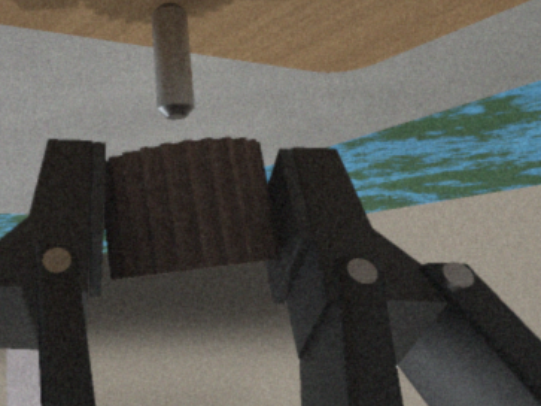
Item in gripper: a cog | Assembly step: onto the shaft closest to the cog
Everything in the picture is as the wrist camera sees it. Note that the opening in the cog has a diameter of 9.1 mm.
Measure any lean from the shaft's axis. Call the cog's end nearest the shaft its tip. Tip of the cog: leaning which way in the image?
Left

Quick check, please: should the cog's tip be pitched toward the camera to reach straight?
No

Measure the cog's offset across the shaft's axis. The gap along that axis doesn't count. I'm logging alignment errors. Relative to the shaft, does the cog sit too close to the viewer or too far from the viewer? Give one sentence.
It sits too far from the viewer.
